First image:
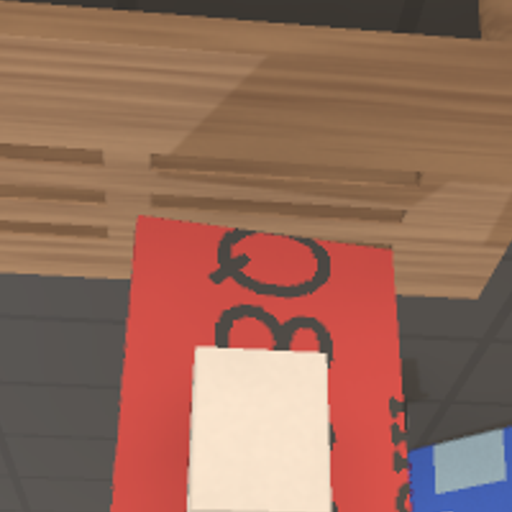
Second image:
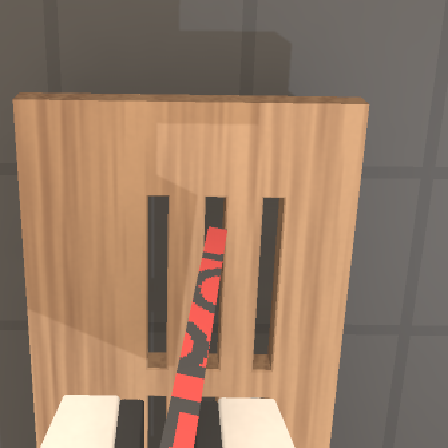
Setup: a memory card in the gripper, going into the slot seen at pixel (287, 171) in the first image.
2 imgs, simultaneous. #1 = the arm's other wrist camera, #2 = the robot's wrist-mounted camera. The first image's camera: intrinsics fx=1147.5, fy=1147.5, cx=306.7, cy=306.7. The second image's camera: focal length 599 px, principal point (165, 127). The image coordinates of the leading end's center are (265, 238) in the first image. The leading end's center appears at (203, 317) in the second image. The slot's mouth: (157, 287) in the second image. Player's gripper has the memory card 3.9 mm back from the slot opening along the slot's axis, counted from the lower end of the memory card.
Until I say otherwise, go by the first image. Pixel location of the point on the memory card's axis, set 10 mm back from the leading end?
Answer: (265, 327)
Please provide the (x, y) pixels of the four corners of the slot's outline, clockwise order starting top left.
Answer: (152, 154), (422, 173), (416, 187), (152, 169)
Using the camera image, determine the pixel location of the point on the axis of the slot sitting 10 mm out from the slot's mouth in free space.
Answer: (286, 269)
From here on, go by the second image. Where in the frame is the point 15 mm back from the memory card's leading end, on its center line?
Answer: (185, 412)
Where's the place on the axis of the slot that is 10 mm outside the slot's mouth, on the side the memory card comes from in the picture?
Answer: (154, 338)
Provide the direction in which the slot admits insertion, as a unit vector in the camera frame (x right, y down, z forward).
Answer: [0.02, -0.30, 0.95]
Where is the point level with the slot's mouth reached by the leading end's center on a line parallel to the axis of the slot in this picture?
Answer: (201, 297)
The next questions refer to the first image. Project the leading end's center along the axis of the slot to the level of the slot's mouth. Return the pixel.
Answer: (266, 201)
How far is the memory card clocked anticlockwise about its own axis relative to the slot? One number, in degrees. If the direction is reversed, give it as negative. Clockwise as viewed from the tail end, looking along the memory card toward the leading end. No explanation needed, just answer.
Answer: -7
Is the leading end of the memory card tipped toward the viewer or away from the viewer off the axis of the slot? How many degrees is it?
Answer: Away, 9°
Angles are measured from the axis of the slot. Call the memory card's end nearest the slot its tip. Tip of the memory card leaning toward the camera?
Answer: No
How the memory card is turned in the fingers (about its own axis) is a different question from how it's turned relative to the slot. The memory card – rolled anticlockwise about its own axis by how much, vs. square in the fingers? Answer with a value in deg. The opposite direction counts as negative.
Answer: -7
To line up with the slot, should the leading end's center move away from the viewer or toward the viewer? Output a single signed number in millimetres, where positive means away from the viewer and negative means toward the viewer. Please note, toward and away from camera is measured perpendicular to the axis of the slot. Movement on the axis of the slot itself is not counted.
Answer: -5
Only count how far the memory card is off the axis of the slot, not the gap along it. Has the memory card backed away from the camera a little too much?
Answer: Yes
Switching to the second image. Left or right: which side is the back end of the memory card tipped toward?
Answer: Left
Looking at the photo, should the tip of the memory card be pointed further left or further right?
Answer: It should be pointed further left.
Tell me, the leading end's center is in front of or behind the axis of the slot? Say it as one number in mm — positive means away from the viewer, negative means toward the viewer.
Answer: 2
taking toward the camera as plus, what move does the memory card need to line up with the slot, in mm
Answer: +2 mm
